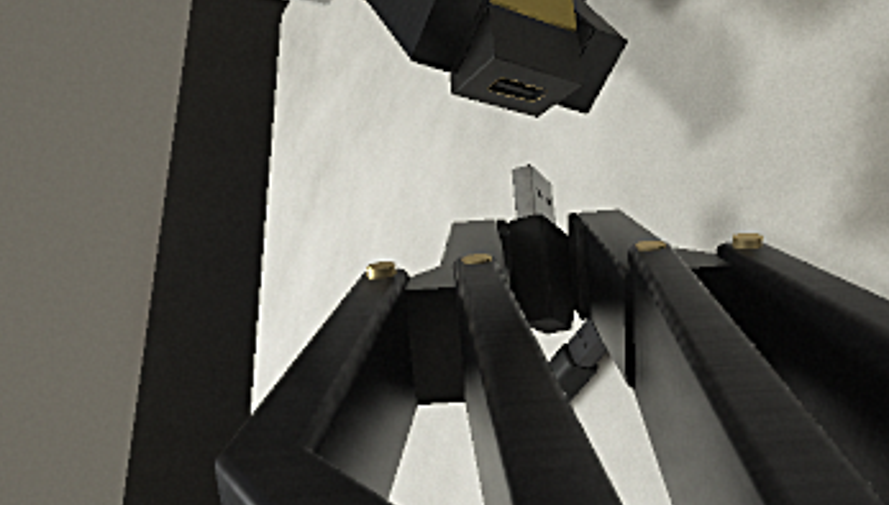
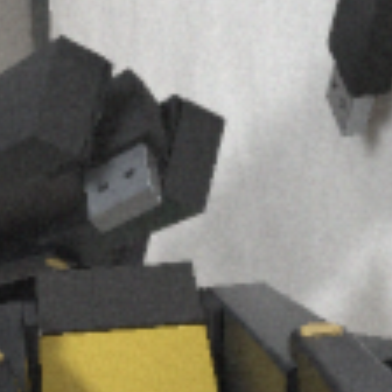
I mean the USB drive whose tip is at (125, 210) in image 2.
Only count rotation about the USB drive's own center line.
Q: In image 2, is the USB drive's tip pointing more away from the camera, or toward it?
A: Toward

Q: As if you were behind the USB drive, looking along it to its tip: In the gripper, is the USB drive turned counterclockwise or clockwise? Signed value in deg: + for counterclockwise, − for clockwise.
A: 26

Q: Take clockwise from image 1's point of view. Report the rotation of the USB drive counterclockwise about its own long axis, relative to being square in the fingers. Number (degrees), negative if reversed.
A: 26

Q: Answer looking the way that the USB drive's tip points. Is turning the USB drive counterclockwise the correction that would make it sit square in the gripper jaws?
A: No
